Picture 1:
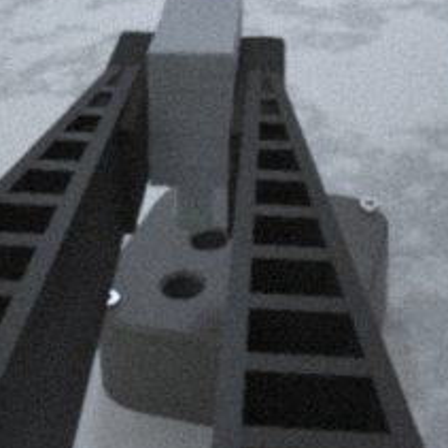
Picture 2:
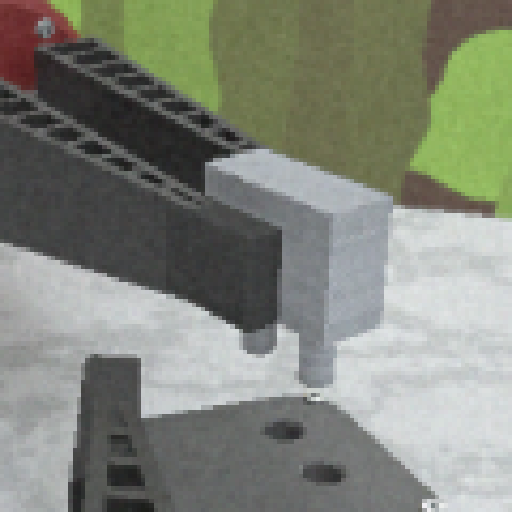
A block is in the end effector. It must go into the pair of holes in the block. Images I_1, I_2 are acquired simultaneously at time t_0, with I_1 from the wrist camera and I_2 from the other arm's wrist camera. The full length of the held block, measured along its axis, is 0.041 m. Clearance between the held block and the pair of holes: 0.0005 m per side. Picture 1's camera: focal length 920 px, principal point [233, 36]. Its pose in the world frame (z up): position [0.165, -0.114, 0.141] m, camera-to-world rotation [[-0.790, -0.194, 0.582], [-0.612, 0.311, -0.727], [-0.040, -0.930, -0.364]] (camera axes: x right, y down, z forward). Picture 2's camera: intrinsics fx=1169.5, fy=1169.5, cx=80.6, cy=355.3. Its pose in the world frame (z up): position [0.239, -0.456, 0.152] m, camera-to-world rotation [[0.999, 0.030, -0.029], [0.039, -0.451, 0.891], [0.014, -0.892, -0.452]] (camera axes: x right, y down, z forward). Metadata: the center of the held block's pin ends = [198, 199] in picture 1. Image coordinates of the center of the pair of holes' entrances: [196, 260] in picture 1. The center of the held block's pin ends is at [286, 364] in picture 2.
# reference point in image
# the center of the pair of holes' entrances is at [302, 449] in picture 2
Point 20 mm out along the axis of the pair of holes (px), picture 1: [191, 180]
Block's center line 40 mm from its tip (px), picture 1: [200, 18]
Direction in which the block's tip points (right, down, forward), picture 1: [-0.02, 0.93, 0.38]
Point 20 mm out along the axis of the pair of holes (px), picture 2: [311, 366]
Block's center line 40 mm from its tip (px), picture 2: [294, 182]
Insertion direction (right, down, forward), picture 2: [-0.01, 0.89, 0.45]
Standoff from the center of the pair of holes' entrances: 19 mm
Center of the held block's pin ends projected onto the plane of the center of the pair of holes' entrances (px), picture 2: [278, 441]
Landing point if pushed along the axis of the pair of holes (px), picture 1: [203, 275]
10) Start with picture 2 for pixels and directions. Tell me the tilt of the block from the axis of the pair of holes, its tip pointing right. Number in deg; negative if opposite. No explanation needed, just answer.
3
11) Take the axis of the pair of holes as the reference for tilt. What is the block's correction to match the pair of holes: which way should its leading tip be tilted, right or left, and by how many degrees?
Left, 3 degrees
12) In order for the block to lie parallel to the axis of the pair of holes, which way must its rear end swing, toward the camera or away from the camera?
Away
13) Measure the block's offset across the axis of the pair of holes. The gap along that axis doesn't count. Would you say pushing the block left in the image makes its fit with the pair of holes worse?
Yes
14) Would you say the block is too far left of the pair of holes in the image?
Yes
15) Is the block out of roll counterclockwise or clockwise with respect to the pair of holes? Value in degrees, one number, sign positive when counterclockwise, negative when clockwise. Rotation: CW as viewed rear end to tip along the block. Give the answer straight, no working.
14
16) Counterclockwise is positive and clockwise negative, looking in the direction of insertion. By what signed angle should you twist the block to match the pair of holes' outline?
-14°
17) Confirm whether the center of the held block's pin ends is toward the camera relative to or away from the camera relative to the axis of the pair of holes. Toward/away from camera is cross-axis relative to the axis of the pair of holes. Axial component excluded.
Away
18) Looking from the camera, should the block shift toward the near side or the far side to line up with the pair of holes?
Near side
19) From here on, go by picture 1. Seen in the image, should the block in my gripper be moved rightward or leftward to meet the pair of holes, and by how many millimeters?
Leftward, 1 mm
